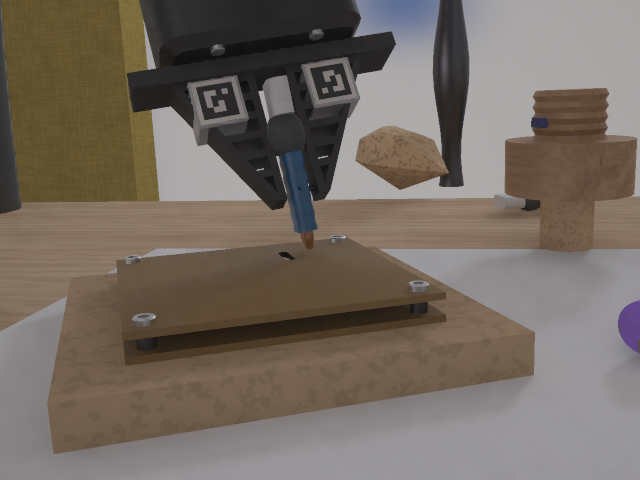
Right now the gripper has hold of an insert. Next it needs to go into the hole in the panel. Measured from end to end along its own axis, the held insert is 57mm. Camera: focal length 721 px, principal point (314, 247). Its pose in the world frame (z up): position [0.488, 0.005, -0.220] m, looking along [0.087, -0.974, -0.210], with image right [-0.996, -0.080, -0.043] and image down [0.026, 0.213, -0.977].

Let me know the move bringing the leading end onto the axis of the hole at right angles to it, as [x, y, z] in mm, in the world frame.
[7.6, 3.9, 0.0]
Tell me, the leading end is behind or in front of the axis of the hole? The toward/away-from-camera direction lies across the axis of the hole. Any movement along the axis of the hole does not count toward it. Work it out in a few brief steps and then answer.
Leading end at (309, 248), hole at (286, 255)
Gap along the axis ≈ 1.6 mm
Pushed straight in, it lands at (309, 252)
Its miss has a component of 1.9 px away from the viewer
Scale that way ≈ 0.64 px/mm
Offset = 1.9 / 0.64 = 3.0 mm
Answer: Behind
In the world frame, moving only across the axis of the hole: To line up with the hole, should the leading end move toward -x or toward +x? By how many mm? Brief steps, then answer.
Move to the right ≈ -8.0 mm, along [-0.99, -0.11, 0.00]
Move away from the viewer ≈ -3.0 mm, along [0.11, -0.99, 0.00]
x: -8.0 × -0.99 + -3.0 × 0.11 = 7.6 mm
Answer: 7.6 mm +x
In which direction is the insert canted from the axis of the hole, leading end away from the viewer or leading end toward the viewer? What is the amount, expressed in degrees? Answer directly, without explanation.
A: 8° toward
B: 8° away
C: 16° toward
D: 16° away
A
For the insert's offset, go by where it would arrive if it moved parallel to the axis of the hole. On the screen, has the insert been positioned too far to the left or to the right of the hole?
It has been positioned too far to the right.
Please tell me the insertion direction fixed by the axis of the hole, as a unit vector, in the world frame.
[0.00, 0.00, -1.00]
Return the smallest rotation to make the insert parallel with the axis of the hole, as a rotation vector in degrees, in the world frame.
[-7, -10, 0]
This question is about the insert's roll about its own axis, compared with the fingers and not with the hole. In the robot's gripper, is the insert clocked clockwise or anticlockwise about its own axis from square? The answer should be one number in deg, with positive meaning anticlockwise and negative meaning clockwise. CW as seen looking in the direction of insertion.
-6
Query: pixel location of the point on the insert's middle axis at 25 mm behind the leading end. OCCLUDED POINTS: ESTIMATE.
(294, 176)
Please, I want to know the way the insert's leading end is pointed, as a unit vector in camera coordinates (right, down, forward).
[0.20, 0.98, 0.08]
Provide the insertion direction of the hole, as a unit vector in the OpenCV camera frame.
[0.04, 0.98, 0.21]
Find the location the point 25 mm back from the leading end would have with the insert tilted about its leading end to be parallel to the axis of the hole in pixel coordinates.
(306, 175)
